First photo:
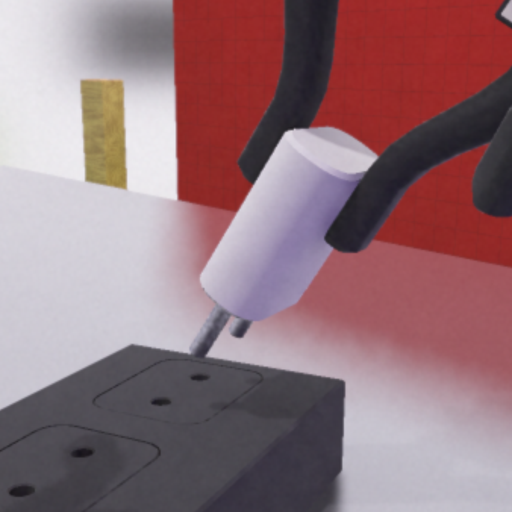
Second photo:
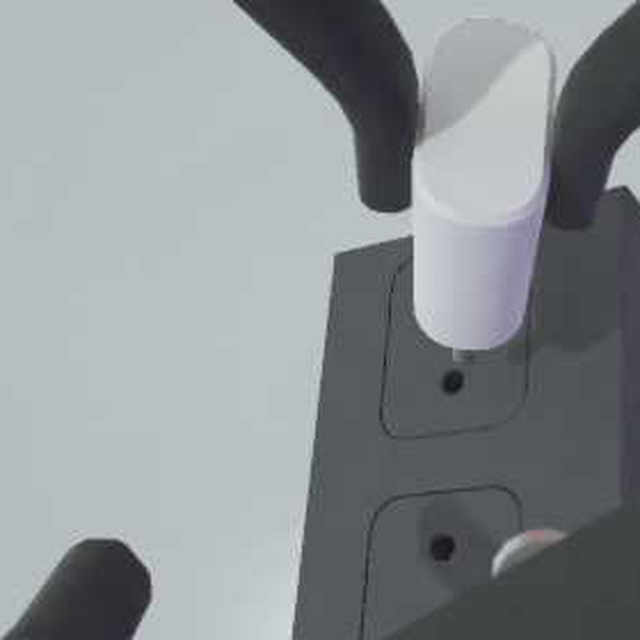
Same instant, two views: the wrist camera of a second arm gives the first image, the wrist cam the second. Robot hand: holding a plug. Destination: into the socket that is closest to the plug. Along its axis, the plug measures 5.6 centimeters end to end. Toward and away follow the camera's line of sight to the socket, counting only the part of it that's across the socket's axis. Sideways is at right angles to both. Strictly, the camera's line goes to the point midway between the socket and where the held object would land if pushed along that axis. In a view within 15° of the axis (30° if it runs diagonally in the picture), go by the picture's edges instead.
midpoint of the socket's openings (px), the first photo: x=181, y=388
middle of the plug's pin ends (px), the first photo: x=216, y=343
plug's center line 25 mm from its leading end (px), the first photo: x=267, y=262
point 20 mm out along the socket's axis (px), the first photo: x=179, y=312
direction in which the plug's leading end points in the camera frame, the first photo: [-0.49, 0.75, 0.46]
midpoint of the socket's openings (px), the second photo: x=455, y=335
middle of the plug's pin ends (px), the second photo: x=469, y=306
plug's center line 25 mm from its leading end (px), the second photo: x=475, y=234
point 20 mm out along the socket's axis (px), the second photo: x=398, y=293
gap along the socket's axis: 15 mm
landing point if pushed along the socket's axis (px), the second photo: x=508, y=337
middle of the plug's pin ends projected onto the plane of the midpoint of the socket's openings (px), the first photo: x=217, y=399

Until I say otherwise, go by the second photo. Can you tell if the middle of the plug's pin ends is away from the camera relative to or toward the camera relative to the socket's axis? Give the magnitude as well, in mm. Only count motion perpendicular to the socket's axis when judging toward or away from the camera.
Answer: toward, 10 mm

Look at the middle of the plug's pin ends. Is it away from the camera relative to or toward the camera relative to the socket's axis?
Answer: toward

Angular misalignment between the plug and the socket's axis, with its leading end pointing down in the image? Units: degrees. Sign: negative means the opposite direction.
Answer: 21

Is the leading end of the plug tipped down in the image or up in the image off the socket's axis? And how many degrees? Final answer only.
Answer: down, 21°

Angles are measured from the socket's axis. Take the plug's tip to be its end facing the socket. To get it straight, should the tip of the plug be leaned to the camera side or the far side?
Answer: Lean it 24° to the camera side.

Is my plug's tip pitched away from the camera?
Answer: Yes.

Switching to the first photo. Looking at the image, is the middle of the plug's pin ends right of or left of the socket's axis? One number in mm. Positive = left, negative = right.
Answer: -9

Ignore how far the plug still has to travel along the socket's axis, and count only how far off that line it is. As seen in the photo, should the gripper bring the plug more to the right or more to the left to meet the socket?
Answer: It should bring it more to the left.
